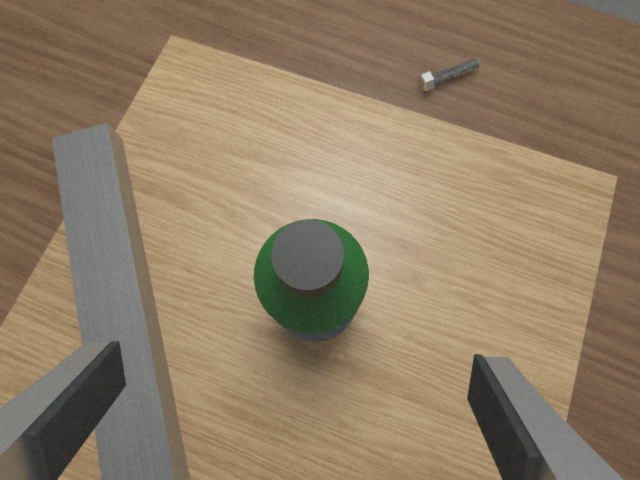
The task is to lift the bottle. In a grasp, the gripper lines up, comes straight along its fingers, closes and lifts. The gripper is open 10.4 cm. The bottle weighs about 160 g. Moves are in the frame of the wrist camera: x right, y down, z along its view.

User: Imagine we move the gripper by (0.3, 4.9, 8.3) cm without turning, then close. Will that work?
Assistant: No.
